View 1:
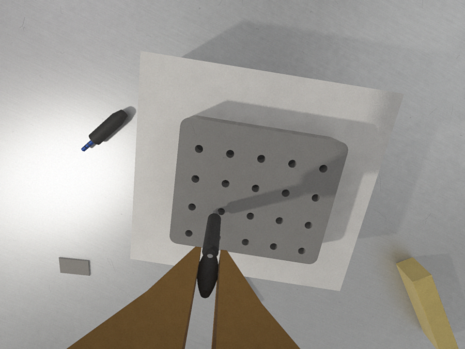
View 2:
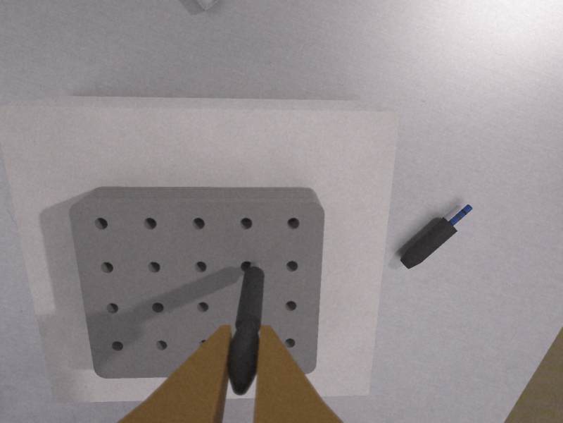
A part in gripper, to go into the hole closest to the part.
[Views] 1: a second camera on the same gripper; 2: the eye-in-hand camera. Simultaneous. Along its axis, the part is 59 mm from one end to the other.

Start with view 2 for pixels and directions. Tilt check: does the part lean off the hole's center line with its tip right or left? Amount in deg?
3 deg right
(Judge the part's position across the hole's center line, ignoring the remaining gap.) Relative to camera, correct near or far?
Far
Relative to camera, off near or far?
Near
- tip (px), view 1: (215, 213)
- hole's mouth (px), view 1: (221, 211)
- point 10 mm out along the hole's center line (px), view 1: (219, 219)
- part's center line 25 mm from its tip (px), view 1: (212, 237)
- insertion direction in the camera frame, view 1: [0.03, -0.28, 0.96]
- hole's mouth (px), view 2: (246, 266)
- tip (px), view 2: (255, 266)
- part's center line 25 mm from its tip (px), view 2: (250, 303)
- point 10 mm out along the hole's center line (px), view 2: (245, 280)
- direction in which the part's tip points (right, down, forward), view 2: [-0.01, -0.31, 0.95]
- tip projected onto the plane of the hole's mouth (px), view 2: (255, 264)
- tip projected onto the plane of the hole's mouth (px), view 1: (215, 212)
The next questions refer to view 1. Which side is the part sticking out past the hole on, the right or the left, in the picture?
left
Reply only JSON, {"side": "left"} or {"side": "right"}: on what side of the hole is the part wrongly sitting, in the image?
{"side": "left"}
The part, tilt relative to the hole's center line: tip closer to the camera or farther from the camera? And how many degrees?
1 deg closer
